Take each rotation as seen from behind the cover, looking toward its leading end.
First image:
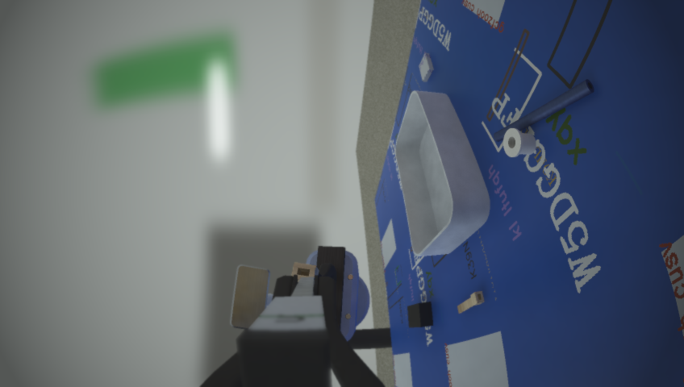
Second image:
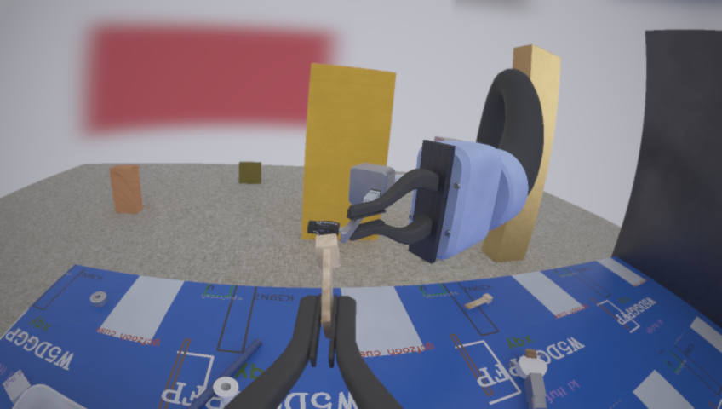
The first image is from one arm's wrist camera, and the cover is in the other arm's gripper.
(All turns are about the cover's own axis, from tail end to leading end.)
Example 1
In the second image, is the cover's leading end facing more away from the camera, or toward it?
away
